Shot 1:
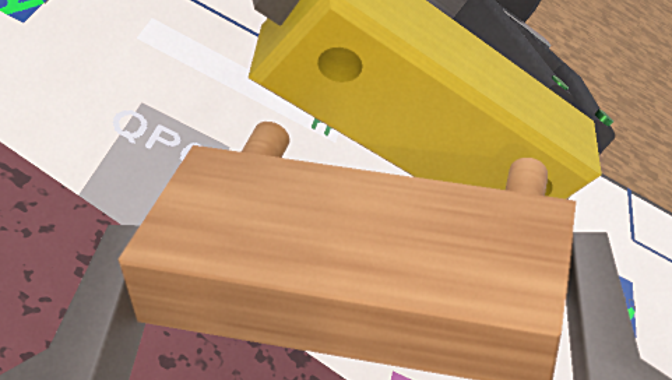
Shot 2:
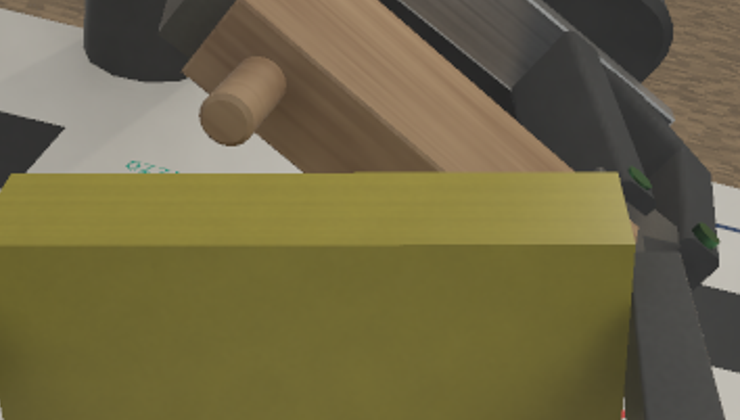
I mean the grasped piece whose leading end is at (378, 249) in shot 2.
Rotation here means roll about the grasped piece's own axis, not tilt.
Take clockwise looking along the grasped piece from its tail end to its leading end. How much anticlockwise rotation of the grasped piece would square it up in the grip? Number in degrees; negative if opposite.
2

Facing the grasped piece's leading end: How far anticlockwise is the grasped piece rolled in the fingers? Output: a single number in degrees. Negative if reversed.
2

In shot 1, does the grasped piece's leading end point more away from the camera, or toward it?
Away

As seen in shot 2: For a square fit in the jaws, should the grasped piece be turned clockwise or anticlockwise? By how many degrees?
Clockwise, 2°

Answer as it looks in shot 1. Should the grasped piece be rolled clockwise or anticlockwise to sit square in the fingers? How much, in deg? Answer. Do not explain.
Anticlockwise, 2°
